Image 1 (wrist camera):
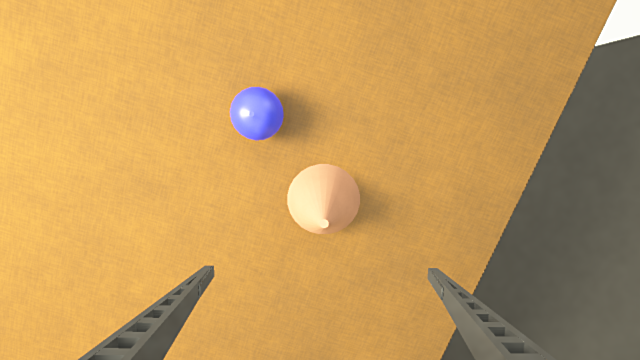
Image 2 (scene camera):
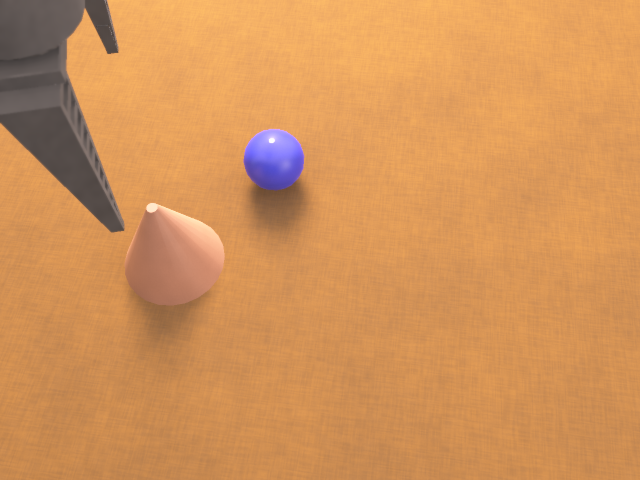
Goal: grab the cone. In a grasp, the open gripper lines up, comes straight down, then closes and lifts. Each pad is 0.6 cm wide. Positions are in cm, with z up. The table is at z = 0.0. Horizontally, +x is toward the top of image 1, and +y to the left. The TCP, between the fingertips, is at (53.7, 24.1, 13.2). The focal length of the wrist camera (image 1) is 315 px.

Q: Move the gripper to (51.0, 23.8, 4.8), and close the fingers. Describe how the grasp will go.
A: The fingers miss it, and close on air.

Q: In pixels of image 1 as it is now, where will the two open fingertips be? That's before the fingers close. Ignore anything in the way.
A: (256, 250) and (394, 252)

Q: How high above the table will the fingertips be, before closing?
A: 4.8 cm

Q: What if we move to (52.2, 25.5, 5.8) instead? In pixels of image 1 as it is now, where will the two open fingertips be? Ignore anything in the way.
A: (229, 242) and (374, 244)

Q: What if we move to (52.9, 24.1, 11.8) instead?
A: (222, 272) and (417, 274)
